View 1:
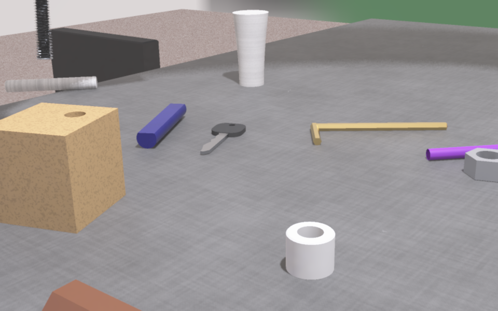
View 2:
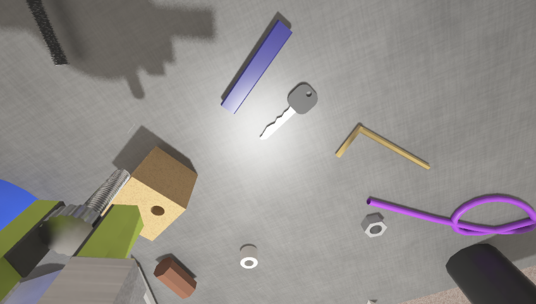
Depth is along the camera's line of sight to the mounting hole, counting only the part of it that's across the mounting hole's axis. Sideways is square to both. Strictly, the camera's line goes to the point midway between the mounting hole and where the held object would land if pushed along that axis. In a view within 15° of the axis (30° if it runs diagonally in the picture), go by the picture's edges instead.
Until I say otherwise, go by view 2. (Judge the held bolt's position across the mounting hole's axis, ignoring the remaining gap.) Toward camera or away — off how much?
32 mm toward the camera.
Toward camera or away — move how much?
32 mm away from the camera.
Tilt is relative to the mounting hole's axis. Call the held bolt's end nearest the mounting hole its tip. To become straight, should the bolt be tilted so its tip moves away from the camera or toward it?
It should be tilted so its tip moves toward the camera.
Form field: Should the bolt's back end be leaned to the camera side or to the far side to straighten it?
The back end should be leaned 7° to the far side.
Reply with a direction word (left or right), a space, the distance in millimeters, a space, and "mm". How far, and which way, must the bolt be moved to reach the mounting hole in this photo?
right 28 mm
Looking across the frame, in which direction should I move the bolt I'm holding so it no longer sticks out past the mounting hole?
To the right.
